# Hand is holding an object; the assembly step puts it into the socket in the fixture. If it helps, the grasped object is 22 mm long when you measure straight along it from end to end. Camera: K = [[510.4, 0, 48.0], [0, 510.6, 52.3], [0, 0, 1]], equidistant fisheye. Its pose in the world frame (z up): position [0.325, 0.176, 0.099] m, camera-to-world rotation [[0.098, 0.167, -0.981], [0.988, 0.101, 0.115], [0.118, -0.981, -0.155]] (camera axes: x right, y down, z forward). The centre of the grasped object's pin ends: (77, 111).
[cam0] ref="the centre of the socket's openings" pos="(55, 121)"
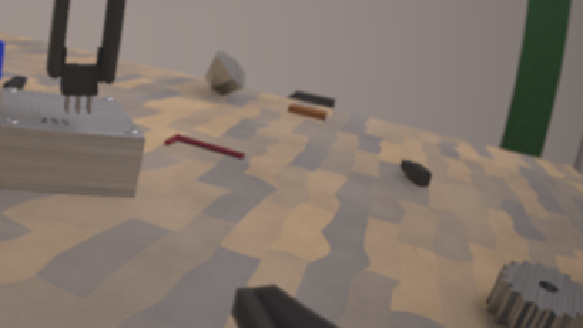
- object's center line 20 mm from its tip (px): (79, 69)
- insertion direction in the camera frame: [-0.12, 0.98, 0.16]
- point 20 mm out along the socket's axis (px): (60, 80)
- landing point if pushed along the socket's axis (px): (75, 125)
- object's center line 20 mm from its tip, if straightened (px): (83, 69)
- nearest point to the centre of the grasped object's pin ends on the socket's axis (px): (56, 107)
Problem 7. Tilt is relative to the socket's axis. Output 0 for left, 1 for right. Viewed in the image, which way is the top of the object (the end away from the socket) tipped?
0
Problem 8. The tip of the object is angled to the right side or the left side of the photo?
It is angled to the right side.
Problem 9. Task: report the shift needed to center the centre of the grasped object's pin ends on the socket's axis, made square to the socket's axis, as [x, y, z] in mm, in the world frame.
[-4.6, -9.2, 0.0]
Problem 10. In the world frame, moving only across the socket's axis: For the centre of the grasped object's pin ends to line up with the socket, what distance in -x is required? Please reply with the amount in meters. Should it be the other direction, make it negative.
0.0046
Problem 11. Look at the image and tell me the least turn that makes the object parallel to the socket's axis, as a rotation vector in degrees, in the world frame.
[-4, 0, 0]
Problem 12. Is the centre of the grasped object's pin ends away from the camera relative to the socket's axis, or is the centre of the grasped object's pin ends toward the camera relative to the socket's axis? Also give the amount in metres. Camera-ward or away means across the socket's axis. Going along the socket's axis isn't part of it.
Unclear from this view: somewhere between 0.0100 m toward and 0.0000 m. I'd look again from closer, or from another side.
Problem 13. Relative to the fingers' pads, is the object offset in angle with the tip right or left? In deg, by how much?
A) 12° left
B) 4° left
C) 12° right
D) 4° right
D
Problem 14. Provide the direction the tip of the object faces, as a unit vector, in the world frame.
[0.00, 0.08, -1.00]
